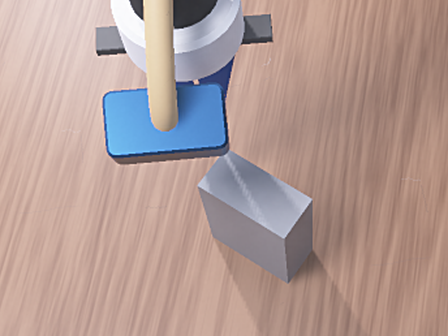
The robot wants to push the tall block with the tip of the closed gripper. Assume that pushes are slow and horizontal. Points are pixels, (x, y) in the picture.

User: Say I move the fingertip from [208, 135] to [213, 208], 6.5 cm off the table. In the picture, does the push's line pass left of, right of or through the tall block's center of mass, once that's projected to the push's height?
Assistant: Left of it

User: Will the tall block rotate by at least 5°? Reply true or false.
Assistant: true
